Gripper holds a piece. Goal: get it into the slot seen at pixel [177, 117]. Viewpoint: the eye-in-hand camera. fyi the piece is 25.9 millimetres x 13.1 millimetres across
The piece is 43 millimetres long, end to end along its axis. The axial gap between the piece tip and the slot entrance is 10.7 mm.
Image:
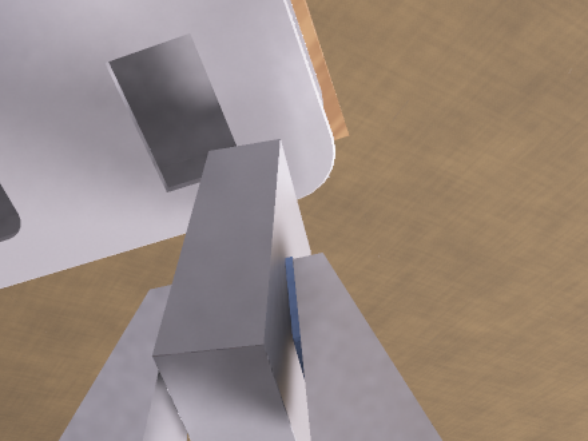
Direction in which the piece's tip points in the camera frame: [0.09, -0.45, 0.89]
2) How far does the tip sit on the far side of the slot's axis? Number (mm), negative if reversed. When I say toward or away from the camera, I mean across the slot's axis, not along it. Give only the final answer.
10.2
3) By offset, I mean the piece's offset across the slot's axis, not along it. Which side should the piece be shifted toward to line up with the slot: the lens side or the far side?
the lens side
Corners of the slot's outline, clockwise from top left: (104, 62), (190, 33), (245, 168), (166, 192)
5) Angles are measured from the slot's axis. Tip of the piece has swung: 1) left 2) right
2
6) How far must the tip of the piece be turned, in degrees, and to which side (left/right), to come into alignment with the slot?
4 degrees, left
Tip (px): (261, 202)
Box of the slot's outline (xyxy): [104, 33, 245, 192]
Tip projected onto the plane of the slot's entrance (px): (261, 173)
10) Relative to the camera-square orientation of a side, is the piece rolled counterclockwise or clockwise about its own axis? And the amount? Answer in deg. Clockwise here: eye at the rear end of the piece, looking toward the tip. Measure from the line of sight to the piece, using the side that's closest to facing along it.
Counterclockwise, 19°
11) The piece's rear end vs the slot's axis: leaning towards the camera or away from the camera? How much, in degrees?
Away, 5°
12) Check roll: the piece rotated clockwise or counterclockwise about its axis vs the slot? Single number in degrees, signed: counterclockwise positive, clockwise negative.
-6
